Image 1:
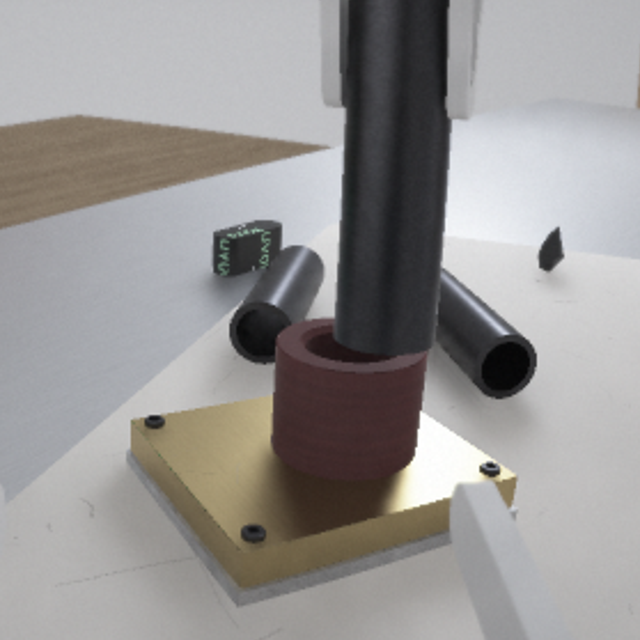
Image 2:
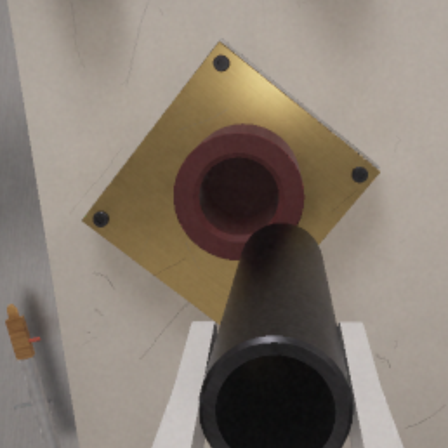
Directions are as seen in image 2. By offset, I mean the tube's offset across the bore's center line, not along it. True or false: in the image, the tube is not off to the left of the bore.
True
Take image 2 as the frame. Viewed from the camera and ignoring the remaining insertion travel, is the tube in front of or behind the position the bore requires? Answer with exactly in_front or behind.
behind
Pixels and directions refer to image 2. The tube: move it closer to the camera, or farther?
Closer
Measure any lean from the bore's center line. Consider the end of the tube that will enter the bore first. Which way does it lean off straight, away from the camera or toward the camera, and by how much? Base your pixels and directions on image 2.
Away from the camera, 2°
